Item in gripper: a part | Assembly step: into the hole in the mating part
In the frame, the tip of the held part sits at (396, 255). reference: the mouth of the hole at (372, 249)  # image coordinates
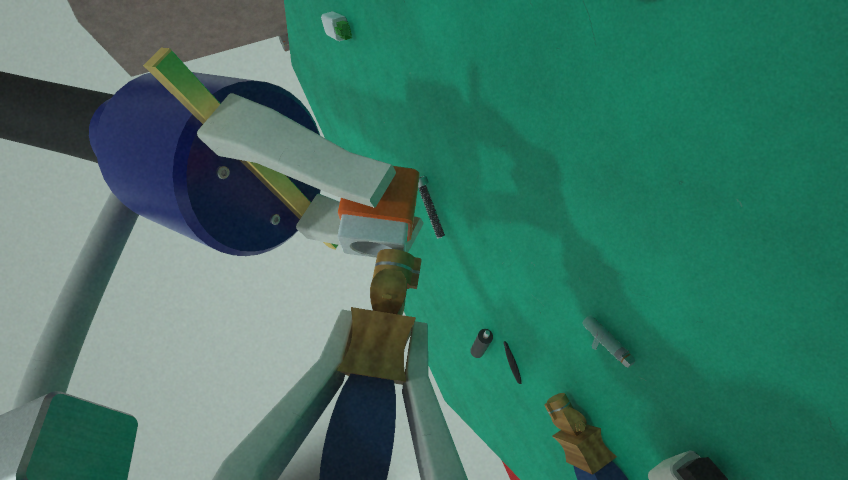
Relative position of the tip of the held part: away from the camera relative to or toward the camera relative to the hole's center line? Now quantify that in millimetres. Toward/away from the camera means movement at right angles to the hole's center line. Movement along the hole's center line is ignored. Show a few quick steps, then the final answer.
Tip at (396, 255), hole at (372, 249)
Gap along the axis ≈ 1.9 mm
Pushed straight in, it lands at (397, 250)
Its miss has a component of 3.0 px toward the camera
Scale that way ≈ 0.91 px/mm
Offset = 3.0 / 0.91 = 3.3 mm
Answer: 3.3 mm toward

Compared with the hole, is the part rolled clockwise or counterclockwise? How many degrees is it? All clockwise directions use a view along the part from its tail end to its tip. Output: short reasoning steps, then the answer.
Across its tip, its midline runs from (375, 252) to (417, 259)
Matched to the hole, that would run from (375, 252) to (417, 259)
So it's rolled about 0°
Answer: 0°
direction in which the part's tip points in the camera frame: [0.14, -0.92, 0.37]
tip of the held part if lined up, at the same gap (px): (371, 254)
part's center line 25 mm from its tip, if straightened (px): (385, 329)
